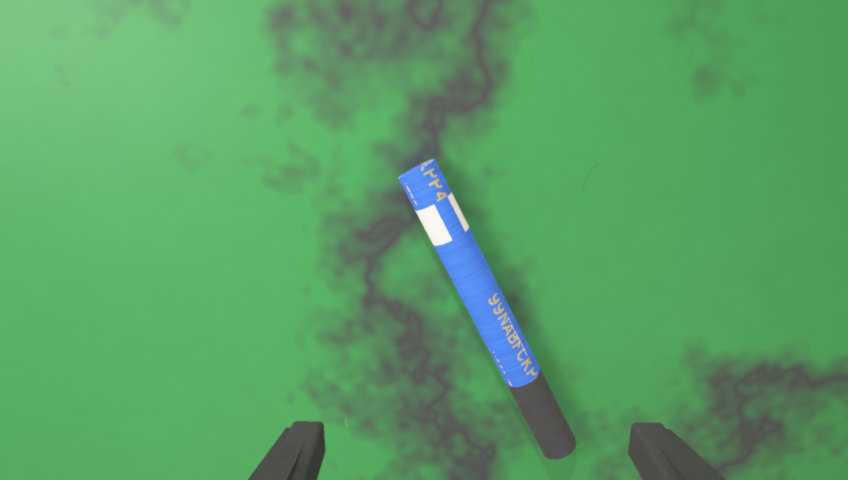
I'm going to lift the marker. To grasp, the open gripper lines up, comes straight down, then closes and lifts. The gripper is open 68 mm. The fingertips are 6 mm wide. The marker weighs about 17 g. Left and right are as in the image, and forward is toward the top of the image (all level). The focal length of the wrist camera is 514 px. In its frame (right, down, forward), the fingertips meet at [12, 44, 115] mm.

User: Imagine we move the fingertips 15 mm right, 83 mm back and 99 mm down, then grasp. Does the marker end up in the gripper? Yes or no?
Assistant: No

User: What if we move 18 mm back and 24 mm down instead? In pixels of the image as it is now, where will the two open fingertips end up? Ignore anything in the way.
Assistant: [345, 436] and [589, 437]

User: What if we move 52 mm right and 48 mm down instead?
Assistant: [521, 341] and [740, 341]
